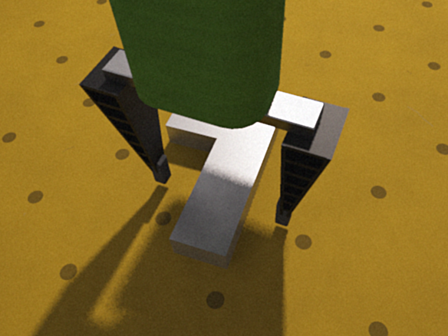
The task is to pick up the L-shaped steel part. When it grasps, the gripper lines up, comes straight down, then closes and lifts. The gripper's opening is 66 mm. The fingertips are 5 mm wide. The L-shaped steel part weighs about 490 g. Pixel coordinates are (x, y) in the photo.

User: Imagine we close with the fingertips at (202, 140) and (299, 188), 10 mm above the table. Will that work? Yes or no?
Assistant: No
